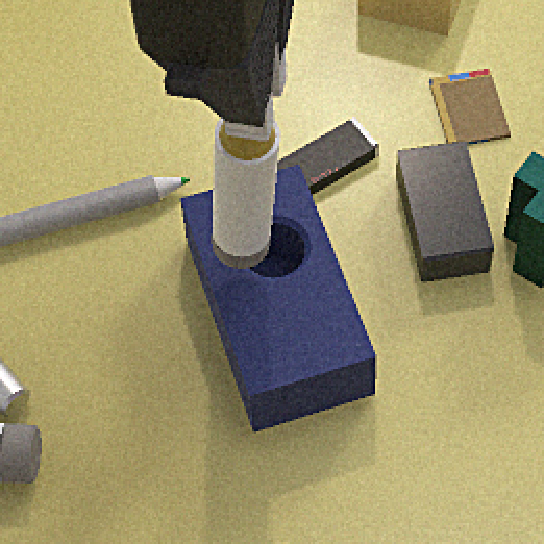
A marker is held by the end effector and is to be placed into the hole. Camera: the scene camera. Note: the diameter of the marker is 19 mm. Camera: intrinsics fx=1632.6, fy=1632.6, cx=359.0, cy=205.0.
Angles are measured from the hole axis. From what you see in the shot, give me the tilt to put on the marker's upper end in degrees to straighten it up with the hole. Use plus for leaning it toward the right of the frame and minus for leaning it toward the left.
-4°
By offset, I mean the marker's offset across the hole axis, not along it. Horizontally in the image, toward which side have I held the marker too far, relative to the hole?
The left.
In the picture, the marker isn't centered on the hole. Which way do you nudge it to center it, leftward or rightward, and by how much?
Rightward, 10.8 mm
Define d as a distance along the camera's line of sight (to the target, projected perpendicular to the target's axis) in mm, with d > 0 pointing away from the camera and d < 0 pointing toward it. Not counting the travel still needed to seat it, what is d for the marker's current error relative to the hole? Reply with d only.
-6.2
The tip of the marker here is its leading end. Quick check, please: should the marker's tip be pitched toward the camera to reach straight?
Yes
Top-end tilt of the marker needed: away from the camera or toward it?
The top end needs tilting 7° away from the camera.
